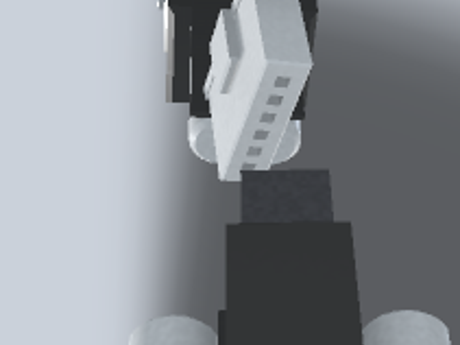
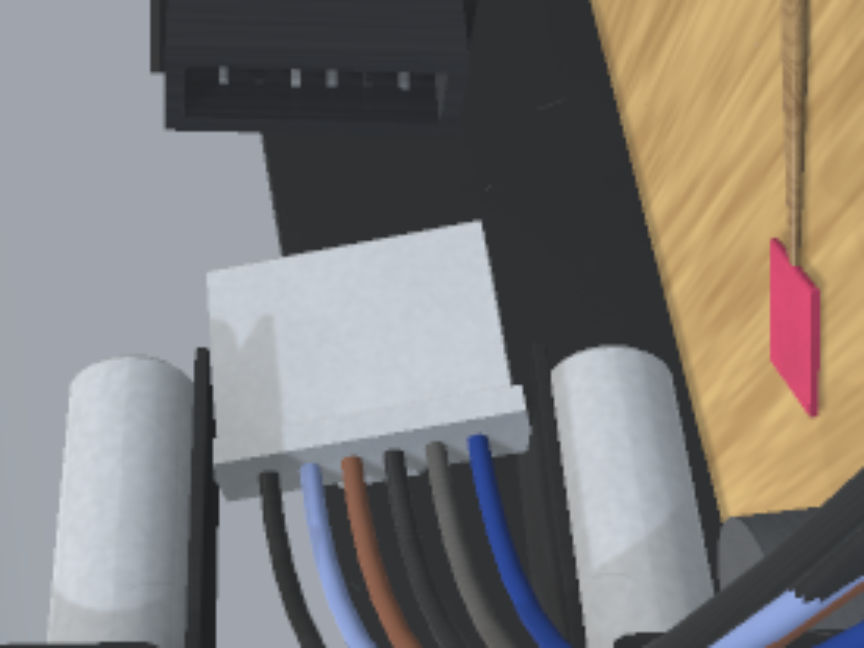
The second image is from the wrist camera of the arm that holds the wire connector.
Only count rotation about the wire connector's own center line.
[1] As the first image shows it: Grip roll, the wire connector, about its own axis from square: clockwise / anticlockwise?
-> Clockwise

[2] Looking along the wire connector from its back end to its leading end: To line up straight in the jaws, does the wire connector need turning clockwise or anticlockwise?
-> Clockwise
